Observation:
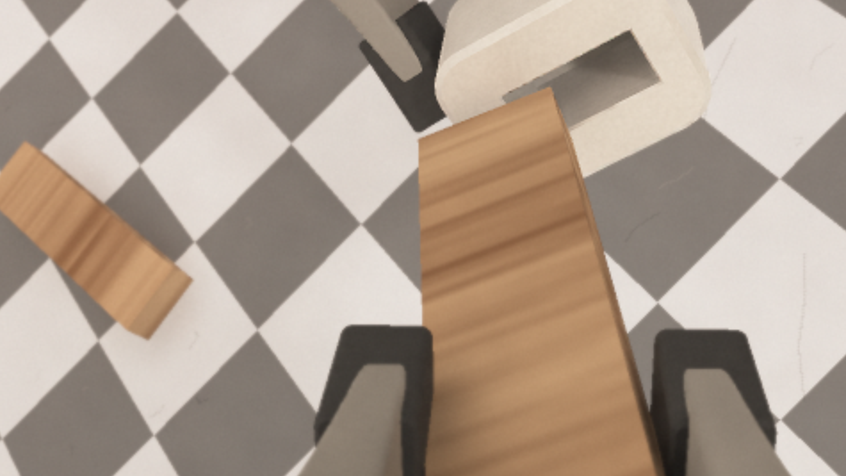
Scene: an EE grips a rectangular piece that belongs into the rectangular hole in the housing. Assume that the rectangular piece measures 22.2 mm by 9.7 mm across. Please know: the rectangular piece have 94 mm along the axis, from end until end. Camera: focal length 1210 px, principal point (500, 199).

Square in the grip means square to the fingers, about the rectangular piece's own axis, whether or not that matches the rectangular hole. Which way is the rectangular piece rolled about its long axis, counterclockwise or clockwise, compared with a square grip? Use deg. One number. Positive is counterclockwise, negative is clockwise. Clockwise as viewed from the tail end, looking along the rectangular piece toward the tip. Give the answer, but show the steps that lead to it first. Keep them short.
Across its tip, its midline runs from (430, 164) to (561, 112)
Square in the fingers, that would run from (424, 140) to (565, 136)
So it's rolled about 22° counterclockwise
=> +22
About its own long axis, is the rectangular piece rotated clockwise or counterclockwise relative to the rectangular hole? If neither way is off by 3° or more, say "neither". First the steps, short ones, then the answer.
Across its tip, its midline runs from (430, 164) to (561, 112)
Matched to the rectangular hole, that would run from (435, 173) to (556, 103)
So it's rolled about 10° clockwise
=> clockwise
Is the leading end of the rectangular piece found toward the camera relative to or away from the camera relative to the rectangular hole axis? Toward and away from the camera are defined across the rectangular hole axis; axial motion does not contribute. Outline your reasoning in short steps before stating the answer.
Tip at (495, 138), rectangular hole at (580, 90)
Gap along the axis ≈ 2.5 mm
Pushed straight in, it lands at (496, 131)
Its miss has a component of 43.2 px away from the camera
Scale that way ≈ 5.65 px/mm
Offset = 43.2 / 5.65 = 7.6 mm
=> away
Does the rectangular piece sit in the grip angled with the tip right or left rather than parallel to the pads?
left
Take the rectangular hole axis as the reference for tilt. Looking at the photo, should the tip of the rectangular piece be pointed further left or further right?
It should be pointed further right.
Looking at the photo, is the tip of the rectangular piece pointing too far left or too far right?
It's pointing too far left.
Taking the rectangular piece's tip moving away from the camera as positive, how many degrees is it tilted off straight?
4°
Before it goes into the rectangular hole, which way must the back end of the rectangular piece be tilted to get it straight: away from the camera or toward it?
The back end must be tilted 4° away from the camera.
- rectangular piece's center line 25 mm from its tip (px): (507, 215)
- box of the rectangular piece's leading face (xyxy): [418, 86, 572, 189]
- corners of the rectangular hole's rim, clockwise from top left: (501, 98), (629, 30), (660, 82), (534, 146)
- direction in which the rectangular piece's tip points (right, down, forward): [-0.07, -0.47, 0.88]
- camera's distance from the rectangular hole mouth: 18.9 cm
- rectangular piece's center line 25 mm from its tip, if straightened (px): (487, 226)
